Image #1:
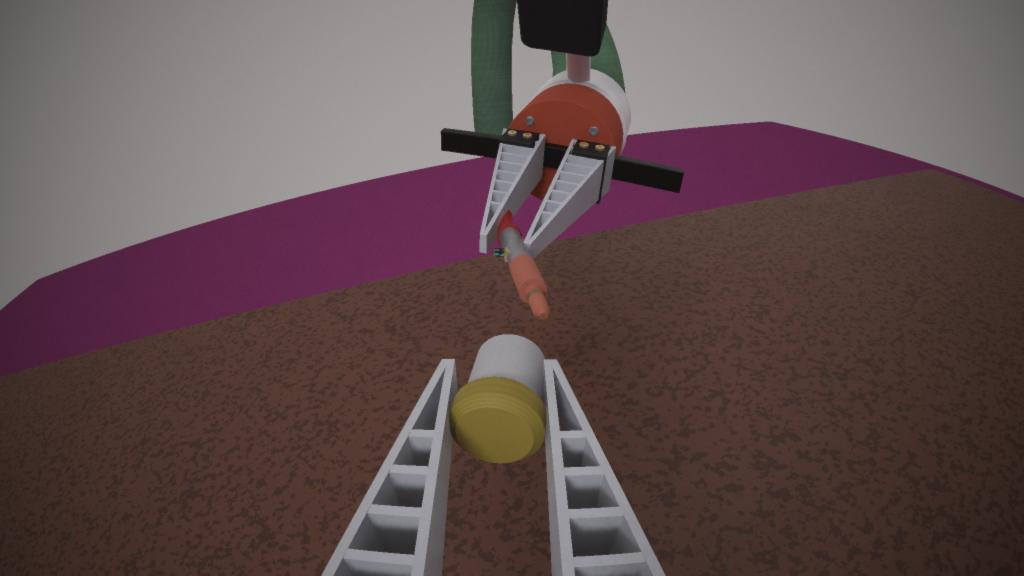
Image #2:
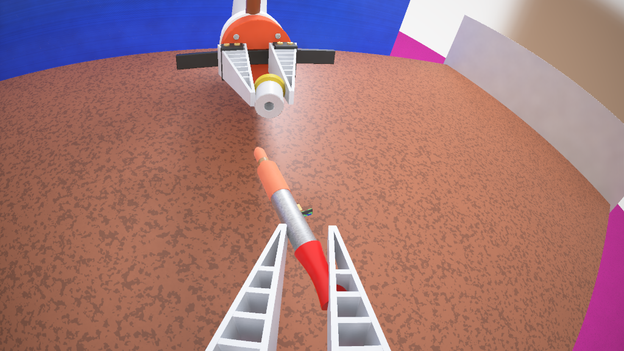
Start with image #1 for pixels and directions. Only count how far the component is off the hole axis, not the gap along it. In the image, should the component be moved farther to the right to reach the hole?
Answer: No

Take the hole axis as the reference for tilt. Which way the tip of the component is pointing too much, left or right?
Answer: It points too much to the right.

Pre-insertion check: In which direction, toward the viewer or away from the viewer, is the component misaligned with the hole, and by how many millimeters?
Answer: Away from the viewer, 4.3 mm

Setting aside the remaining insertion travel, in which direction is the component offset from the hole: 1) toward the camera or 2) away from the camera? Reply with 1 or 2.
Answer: 2
